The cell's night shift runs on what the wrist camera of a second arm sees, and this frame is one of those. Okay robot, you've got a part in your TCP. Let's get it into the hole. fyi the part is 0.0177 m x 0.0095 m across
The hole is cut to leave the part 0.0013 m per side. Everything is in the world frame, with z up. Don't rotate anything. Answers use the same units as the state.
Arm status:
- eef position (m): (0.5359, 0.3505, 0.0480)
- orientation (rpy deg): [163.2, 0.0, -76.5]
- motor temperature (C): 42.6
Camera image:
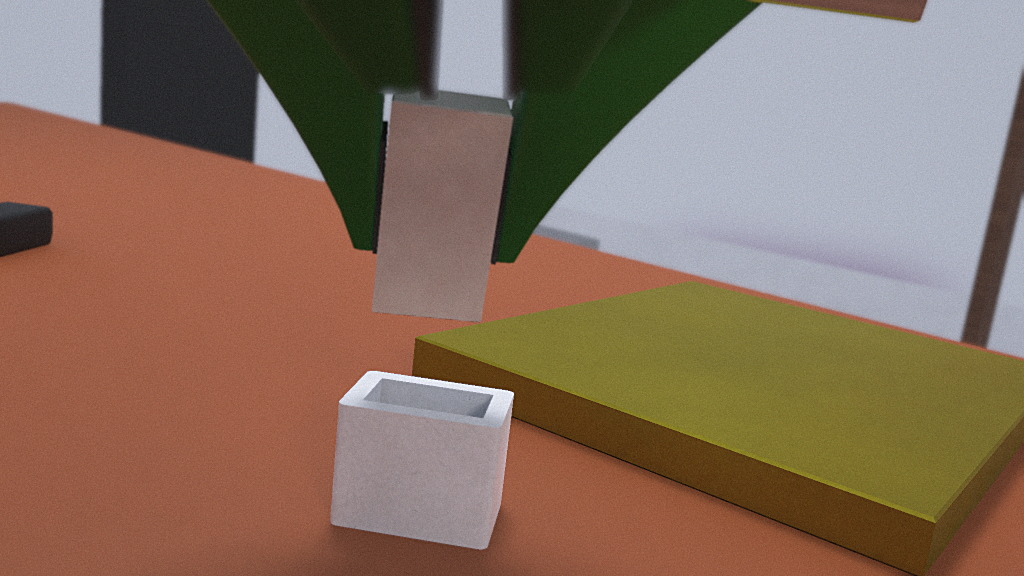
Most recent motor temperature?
42.6 C
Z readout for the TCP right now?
0.0480
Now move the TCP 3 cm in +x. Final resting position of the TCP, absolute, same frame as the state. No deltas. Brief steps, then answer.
Now at (0.5359, 0.3505, 0.0480)
Move by (0.0300, 0.0000, 0.0000)
x: 0.5359 + 0.0300 = 0.5659
y: 0.3505 + 0.0000 = 0.3505
z: 0.0480 + 0.0000 = 0.0480
So: (0.5659, 0.3505, 0.0480)
